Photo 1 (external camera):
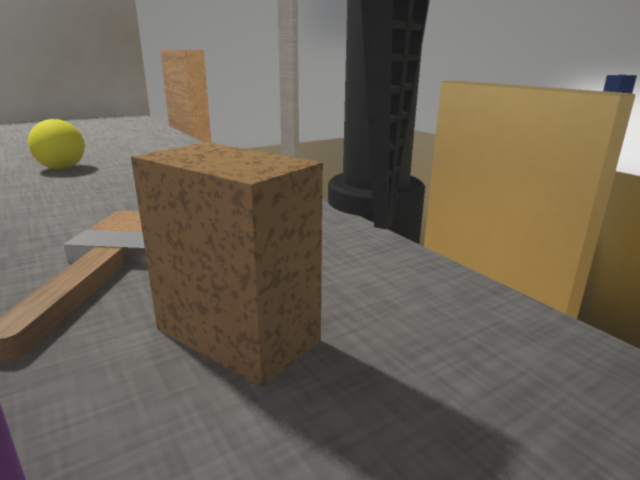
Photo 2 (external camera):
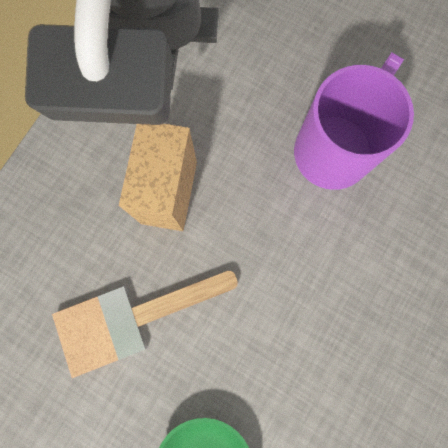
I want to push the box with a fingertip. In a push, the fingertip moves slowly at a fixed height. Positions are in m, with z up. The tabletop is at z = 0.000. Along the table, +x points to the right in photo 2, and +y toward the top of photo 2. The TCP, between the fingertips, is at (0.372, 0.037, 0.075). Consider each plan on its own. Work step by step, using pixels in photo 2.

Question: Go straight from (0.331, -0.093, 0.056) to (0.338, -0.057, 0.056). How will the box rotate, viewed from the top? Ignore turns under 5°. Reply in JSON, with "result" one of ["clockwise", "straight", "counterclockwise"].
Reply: Center of mass: (162, 181)
Path: (120, 239) to (130, 198)
Looking along the push, its line passes 0.021 m left of the center of mass.
Pushing on the left turns it clockwise.
Answer: {"result": "clockwise"}

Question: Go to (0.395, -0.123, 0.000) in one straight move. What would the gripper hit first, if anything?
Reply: Path of the gripper's tip: (169, 87) to (199, 278)
Height above the table: 0.075 m to 0.000 m
After 0.040 m, a finger hits the box at (161, 123).
Answer: The box

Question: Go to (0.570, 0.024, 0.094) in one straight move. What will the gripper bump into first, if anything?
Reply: Path of the gripper's tip: (169, 87) to (410, 90)
Height above the table: 0.075 m to 0.094 m
After 0.122 m, a finger hits the mug at (322, 86).
Answer: The mug
